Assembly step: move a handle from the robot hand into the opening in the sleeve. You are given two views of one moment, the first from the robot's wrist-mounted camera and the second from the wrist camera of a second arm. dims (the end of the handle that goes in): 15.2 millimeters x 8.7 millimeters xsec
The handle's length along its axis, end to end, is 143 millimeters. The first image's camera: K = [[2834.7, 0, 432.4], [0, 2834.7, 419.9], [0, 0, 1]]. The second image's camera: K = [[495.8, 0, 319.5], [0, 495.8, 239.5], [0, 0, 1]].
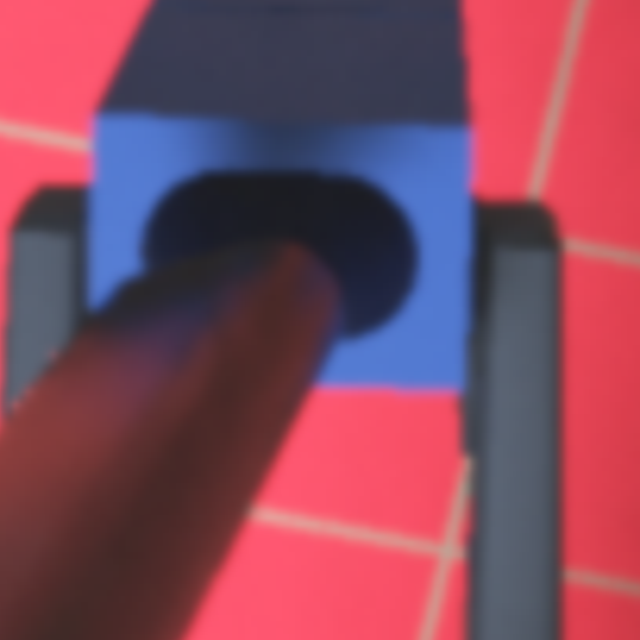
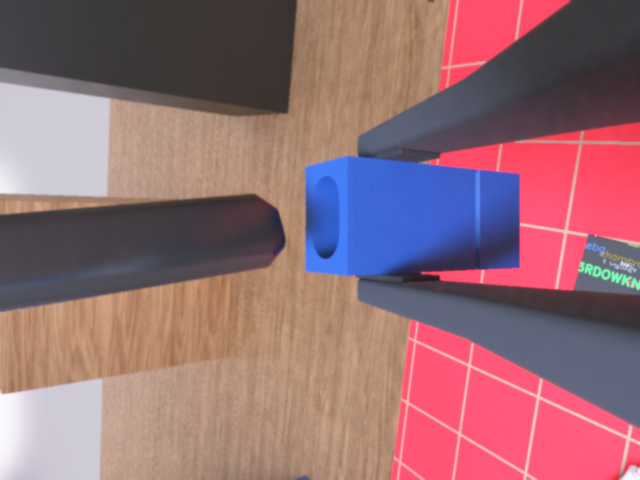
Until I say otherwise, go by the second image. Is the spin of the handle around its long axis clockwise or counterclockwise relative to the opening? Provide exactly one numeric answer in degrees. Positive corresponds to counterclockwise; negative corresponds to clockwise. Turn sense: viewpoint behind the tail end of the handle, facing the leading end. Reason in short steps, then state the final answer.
Across its leading end, its midline runs from (271, 207) to (283, 249)
Matched to the opening, that would run from (274, 206) to (279, 250)
So it's rolled about 20° counterclockwise
So: 20
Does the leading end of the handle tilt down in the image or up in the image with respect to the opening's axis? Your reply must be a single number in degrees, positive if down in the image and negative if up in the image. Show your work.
Leading end at (277, 228)
30 mm back along its center line: (120, 247)
If it were straight, that would be at (118, 226)
The difference has a component of 21.7 px down in the image
At about 5.85 px/mm, that's 21.7 / 5.85 = 3.7 mm
Its tail end leans asin(3.7 / 30) = 7° that way, so its leading end points up in the image
So: -7
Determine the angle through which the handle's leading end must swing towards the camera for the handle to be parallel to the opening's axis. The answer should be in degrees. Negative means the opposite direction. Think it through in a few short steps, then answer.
If it were straight, the handle would be seen about 64° from end-on
It's seen about 64° from end-on
Its tail end leans 64 - 64 = 0°
So: 0
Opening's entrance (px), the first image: (279, 256)
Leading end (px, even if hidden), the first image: (229, 306)
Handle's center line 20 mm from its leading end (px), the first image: (158, 416)
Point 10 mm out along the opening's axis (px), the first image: (271, 301)
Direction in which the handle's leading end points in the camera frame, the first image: [0.12, -0.33, 0.94]
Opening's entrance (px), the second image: (325, 217)
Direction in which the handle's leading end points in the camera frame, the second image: [0.85, -0.12, 0.51]
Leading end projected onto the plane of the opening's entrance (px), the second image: (325, 228)
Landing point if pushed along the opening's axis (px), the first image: (241, 255)
